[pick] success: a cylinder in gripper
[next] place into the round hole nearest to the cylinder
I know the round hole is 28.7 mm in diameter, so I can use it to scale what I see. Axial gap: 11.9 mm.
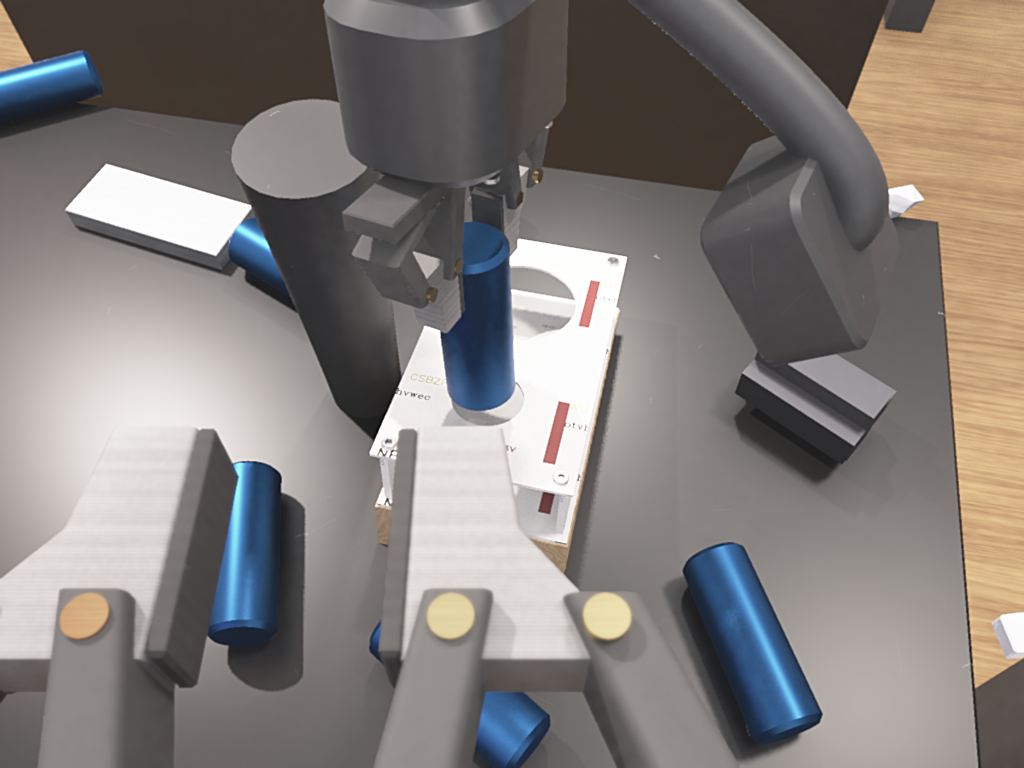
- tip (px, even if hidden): (481, 388)
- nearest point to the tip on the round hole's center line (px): (488, 376)

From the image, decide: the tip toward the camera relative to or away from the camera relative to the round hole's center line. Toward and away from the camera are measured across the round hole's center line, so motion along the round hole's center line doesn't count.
toward

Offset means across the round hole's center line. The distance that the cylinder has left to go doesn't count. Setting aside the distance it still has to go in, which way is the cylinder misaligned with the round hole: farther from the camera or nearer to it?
Nearer
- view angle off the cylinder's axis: 42°

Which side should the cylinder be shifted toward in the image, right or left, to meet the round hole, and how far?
Right, 2.4 mm

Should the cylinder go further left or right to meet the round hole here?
right
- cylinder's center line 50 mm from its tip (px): (472, 287)
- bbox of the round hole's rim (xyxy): [451, 371, 524, 425]
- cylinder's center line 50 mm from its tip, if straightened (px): (482, 287)
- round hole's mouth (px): (487, 397)
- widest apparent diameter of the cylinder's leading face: 58 px
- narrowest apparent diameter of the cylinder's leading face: 43 px
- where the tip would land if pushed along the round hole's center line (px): (481, 409)
